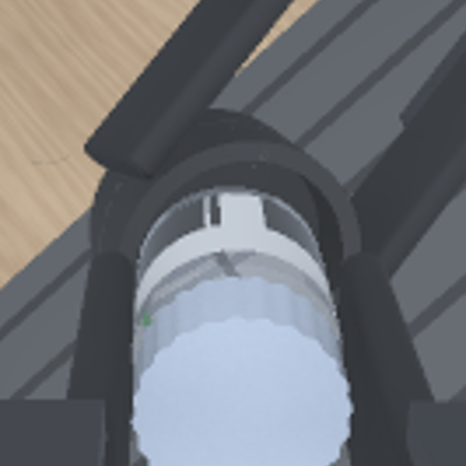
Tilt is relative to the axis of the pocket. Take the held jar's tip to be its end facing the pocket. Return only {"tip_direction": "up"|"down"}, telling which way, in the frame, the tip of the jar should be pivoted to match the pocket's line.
{"tip_direction": "down"}
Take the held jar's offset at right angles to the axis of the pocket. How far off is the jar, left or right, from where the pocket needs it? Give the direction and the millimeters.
5 mm left
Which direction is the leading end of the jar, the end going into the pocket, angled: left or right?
right
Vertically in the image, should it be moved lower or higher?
Lower
